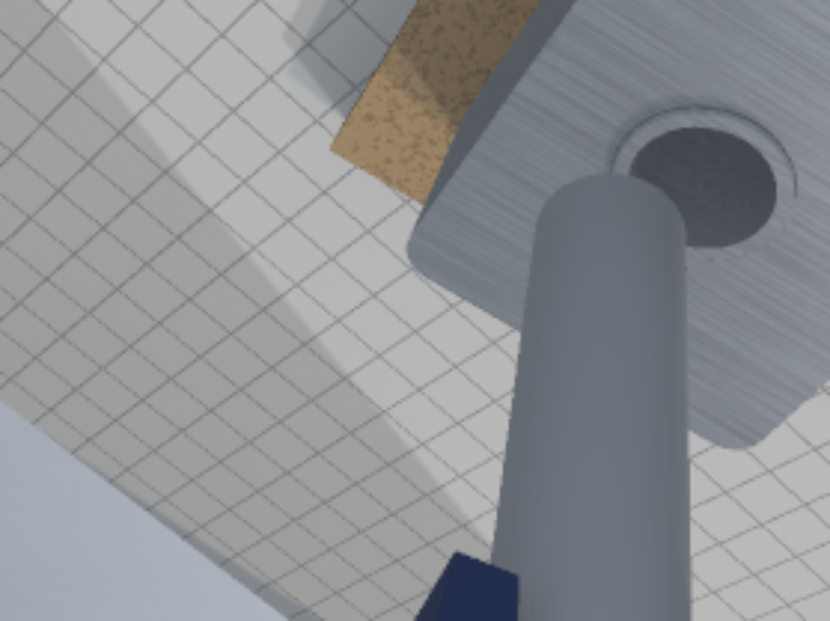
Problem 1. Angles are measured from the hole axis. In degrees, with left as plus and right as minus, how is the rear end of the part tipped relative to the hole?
-7°
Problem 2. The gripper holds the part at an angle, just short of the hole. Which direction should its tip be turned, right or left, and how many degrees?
Right, 7 degrees
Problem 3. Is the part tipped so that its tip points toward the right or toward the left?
Its tip points toward the left.
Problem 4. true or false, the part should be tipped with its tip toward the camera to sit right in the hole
true
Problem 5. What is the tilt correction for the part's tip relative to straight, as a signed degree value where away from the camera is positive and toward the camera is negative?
-5°
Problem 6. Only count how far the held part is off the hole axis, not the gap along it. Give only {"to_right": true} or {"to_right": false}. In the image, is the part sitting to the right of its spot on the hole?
{"to_right": false}
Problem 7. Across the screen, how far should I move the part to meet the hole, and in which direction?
9 mm to the right
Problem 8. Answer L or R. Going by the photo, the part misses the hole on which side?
L
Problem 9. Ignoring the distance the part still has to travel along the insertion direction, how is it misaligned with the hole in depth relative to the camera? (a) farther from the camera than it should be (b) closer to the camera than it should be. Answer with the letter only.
b
